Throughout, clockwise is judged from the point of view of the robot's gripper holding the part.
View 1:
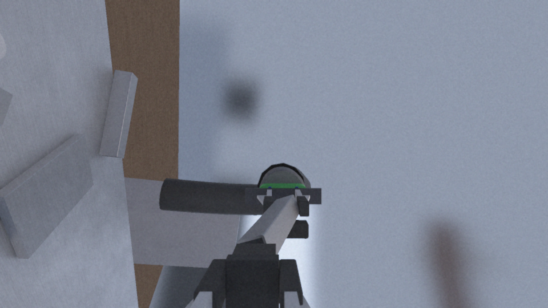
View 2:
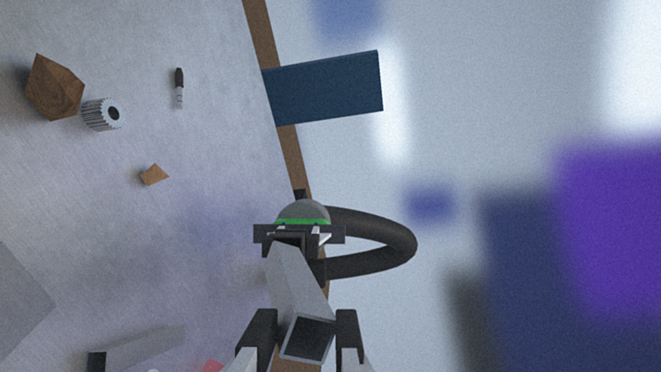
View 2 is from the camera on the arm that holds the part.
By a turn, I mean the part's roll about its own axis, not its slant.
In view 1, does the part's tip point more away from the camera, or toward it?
toward
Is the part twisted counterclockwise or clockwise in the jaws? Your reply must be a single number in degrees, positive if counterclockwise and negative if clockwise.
-21
